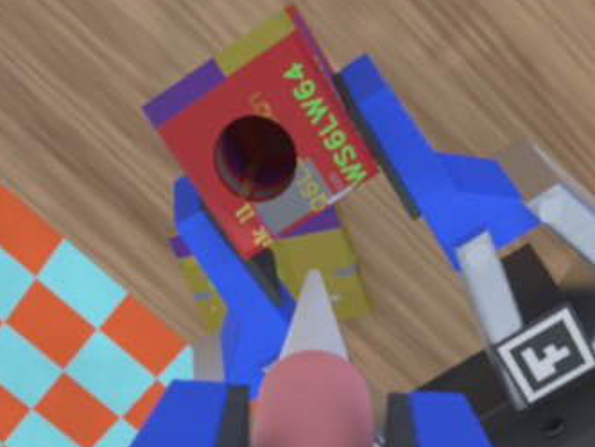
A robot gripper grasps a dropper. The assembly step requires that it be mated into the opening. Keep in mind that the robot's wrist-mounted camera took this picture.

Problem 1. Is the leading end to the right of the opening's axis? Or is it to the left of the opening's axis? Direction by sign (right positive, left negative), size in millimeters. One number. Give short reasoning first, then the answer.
Leading end at [314, 275], opening at [255, 159]
Gap along the axis ≈ 5.8 mm
Pushed straight in, it lands at [314, 267]
Its miss has a component of 53.7 px right
Scale that way ≈ 6.0 px/mm
Offset = 53.7 / 6.0 = 9.0 mm
Answer: 9.0

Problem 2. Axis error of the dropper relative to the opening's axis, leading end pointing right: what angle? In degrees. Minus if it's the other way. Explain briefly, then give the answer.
Leading end at [314, 275]
50 mm back along its center line: [314, 384]
If it were straight, that would be at [308, 377]
The difference has a component of 5.3 px right
At about 8.14 px/mm, that's 5.3 / 8.14 = 0.7 mm
Its back end leans asin(0.7 / 50) = 1° that way, so its leading end points left
Answer: -1

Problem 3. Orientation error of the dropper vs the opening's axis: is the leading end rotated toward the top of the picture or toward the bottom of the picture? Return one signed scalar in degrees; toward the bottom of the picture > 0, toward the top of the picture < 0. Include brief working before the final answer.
Leading end at [314, 275]
50 mm back along its center line: [314, 384]
If it were straight, that would be at [308, 377]
The difference has a component of 7.8 px toward the bottom of the picture
At about 7.71 px/mm, that's 7.8 / 7.71 = 1.0 mm
Its back end leans asin(1.0 / 50) = 1° that way, so its leading end points toward the top of the picture
Answer: -1

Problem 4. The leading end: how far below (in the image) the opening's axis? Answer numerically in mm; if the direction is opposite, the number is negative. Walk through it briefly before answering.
Leading end at [314, 275], opening at [255, 159]
Gap along the axis ≈ 5.8 mm
Pushed straight in, it lands at [314, 267]
Its miss has a component of 108.6 px toward the bottom of the picture
Scale that way ≈ 6.12 px/mm
Offset = 108.6 / 6.12 = 17.7 mm
Answer: 17.7

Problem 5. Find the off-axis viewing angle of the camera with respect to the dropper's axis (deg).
15

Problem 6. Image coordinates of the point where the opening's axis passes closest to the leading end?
[253, 164]
